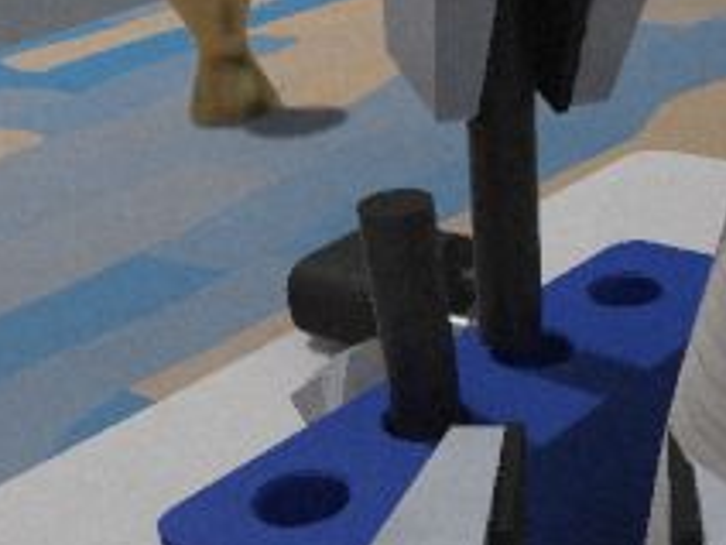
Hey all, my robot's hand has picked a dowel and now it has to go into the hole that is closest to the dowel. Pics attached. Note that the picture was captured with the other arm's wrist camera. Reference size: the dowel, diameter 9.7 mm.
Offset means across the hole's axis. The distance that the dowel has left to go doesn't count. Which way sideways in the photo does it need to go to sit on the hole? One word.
right
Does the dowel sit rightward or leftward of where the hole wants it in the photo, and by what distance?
Leftward, 3.5 mm
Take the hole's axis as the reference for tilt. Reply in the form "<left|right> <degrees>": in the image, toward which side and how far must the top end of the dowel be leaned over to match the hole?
left 4
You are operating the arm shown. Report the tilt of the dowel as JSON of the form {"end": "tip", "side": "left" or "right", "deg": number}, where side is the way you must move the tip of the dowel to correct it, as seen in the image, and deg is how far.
{"end": "tip", "side": "right", "deg": 4}
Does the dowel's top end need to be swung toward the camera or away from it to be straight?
The top end needs to be swung toward the camera.
